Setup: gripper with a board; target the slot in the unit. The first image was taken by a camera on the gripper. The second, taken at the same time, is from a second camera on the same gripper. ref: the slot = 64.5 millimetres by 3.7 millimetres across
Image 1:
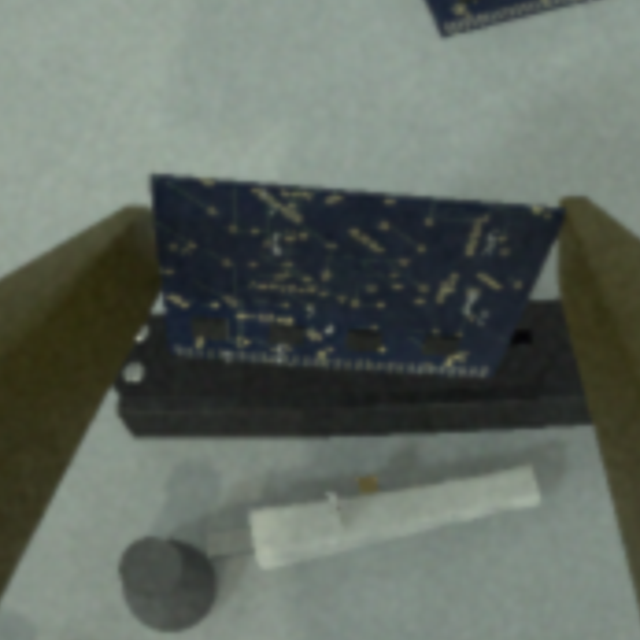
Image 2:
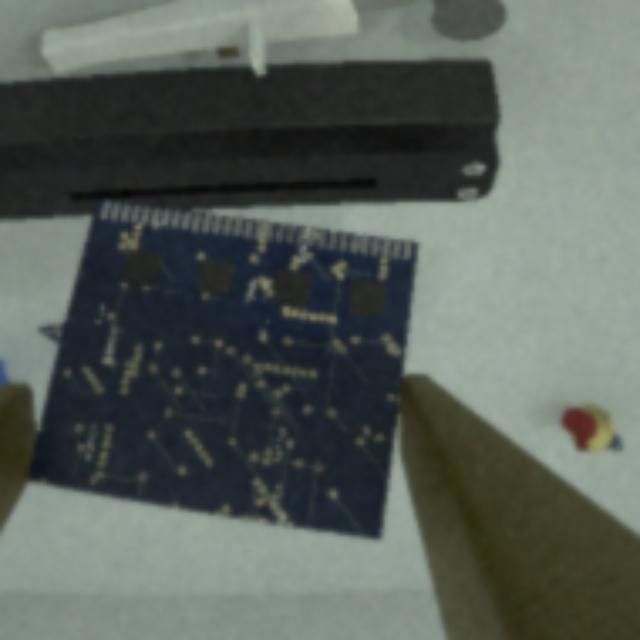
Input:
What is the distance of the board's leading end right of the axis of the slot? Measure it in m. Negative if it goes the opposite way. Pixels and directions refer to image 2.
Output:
0.0067
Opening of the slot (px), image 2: x=221, y=188

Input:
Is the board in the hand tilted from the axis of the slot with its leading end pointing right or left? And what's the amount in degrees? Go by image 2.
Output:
10° right

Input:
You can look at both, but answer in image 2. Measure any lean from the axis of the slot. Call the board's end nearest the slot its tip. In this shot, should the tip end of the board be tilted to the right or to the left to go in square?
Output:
It should be tilted to the left.
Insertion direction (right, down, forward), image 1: [0.01, 0.60, 0.80]
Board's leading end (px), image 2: x=255, y=221
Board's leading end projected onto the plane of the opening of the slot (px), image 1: x=340, y=395
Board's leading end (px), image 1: x=332, y=364

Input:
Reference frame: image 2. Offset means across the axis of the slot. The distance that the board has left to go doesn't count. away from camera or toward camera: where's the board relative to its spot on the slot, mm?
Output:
toward camera, 12.3 mm

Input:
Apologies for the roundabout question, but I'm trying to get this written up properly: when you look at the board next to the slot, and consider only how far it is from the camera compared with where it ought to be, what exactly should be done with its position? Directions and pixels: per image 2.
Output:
Move it farther from the camera
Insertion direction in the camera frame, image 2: [-0.03, -0.93, 0.37]
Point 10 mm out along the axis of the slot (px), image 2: x=221, y=231
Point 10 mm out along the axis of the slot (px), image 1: x=373, y=320

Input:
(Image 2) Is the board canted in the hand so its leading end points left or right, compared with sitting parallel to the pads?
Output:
Right
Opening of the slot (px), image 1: x=377, y=343
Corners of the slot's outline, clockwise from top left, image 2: x=68, y=192, x=377, y=178, x=376, y=187, x=72, y=201
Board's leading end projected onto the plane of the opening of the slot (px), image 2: x=254, y=157
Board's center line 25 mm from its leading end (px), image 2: x=231, y=343

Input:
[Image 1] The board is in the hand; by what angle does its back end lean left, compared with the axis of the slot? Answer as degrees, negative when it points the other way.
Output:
-10
